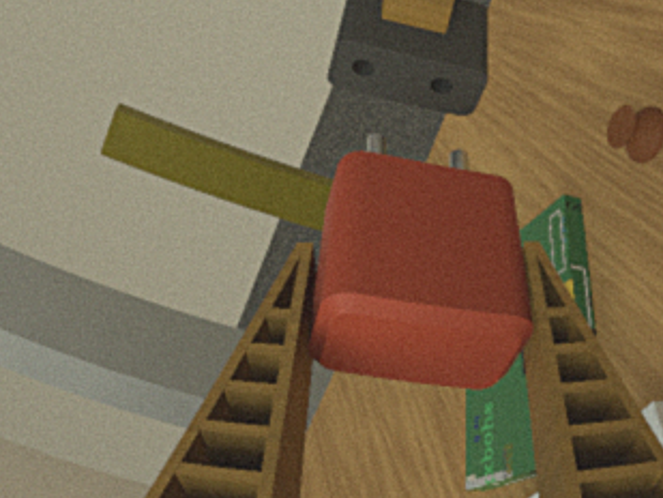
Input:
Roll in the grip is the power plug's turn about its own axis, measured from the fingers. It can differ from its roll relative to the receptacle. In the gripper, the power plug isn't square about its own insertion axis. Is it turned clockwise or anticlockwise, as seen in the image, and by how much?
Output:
clockwise, 15°
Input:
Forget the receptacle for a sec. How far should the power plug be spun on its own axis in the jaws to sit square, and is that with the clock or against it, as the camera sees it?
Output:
15 degrees against the clock
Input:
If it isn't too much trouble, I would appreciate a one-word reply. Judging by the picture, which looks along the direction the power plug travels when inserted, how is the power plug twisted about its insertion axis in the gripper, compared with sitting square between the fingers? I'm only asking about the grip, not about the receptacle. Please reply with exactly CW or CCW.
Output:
CW
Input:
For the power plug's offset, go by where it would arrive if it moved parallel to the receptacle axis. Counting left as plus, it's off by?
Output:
-6 mm
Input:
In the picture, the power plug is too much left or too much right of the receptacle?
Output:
Too much right
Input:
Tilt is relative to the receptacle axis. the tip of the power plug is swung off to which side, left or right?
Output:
left
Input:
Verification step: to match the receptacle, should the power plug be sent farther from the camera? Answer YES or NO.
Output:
NO
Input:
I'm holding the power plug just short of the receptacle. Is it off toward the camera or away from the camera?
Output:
It's off away from the camera.
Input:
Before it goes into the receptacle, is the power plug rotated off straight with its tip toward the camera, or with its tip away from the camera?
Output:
It's rotated with its tip away from the camera.
